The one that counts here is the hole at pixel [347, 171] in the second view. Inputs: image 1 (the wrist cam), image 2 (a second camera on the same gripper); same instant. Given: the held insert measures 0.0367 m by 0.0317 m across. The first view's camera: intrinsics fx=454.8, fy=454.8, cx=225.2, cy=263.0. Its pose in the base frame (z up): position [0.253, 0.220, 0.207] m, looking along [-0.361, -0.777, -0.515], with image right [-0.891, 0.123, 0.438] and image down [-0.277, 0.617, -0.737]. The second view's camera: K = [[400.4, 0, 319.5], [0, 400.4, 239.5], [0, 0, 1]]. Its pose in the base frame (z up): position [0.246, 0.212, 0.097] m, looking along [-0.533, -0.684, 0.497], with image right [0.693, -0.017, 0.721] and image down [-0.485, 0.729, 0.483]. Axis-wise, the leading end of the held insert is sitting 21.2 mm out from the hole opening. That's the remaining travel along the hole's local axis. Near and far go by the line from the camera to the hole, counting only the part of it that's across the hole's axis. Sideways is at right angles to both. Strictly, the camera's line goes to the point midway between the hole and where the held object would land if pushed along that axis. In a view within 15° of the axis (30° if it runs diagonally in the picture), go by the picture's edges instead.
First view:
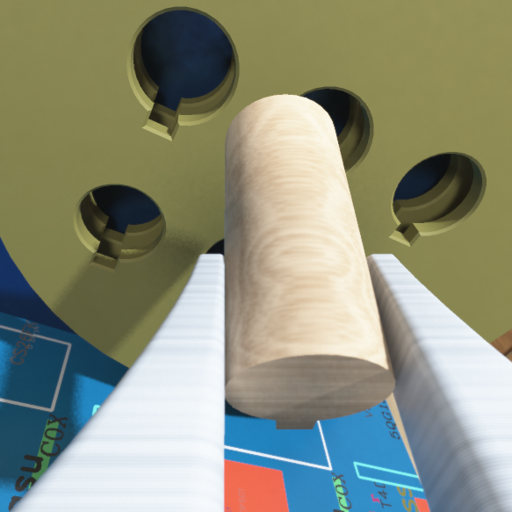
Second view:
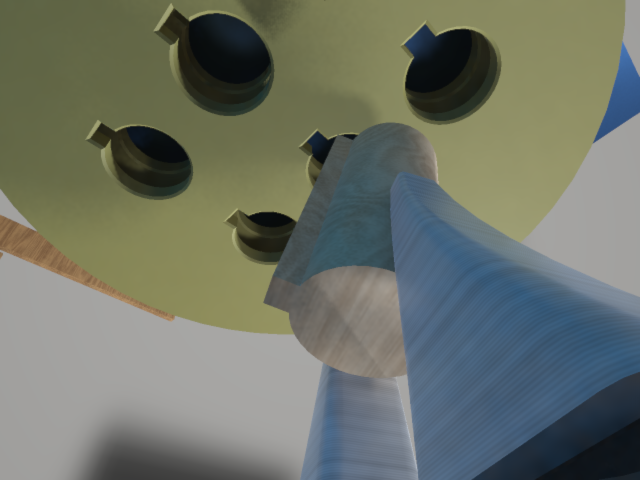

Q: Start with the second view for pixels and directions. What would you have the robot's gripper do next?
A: Tilt the held insert's rear end 12° to the right and 11° away from the viewer, pivoting on its leading end. Roll it 26° clockwise, as seen from its rear end. Shift the held insert 15.6 mm to the left and 10.8 mm away from the viewer. Then push it straight in.
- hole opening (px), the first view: (322, 139)
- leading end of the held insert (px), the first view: (279, 144)
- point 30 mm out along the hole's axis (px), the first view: (344, 177)
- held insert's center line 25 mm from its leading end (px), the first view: (286, 205)
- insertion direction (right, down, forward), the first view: [-0.03, -0.59, 0.81]
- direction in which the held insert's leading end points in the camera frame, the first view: [0.00, -0.79, 0.62]
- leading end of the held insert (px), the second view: (389, 167)
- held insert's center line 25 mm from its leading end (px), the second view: (384, 203)
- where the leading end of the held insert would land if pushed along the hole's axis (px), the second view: (379, 137)
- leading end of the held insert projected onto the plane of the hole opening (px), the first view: (271, 119)

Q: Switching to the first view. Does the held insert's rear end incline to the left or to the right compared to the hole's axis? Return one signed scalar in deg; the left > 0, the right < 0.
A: +9

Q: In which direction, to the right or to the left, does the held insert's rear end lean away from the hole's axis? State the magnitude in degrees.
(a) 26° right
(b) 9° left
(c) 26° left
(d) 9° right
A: b
